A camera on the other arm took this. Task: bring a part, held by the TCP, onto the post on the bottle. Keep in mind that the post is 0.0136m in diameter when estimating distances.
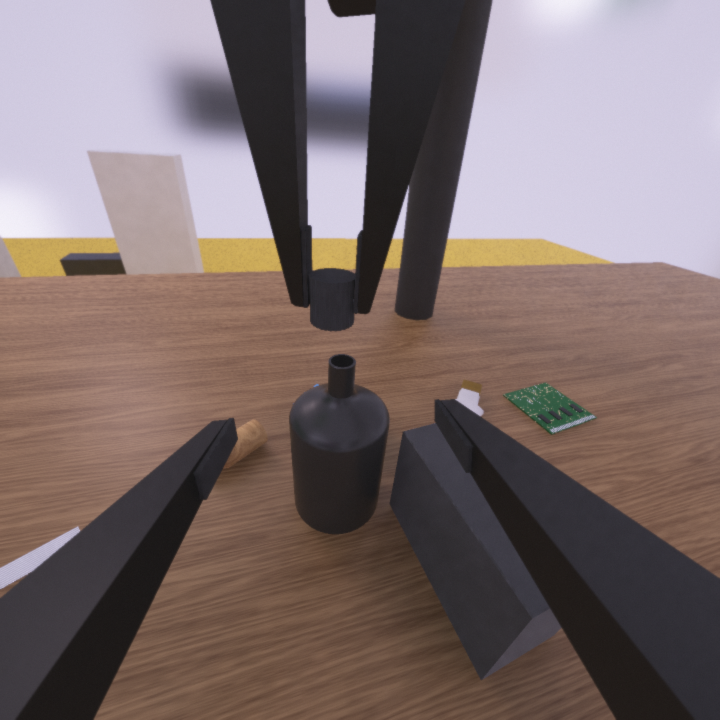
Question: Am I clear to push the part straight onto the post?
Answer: No. Move the part 5 mm right and 3 mm away from the camera. Then slide it straight on.

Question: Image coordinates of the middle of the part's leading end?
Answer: (332, 321)

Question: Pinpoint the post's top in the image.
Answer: (342, 360)

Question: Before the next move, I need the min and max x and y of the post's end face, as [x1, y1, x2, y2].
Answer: [328, 353, 355, 368]

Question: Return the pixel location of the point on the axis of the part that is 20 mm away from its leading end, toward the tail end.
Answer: (333, 277)

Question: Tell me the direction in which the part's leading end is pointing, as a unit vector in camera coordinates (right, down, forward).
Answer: [-0.06, 0.84, 0.54]

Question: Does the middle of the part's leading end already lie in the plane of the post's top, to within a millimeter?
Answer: no

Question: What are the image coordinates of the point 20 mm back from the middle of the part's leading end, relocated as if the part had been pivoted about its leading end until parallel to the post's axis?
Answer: (333, 277)

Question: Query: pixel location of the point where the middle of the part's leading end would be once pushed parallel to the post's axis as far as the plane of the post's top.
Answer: (331, 364)
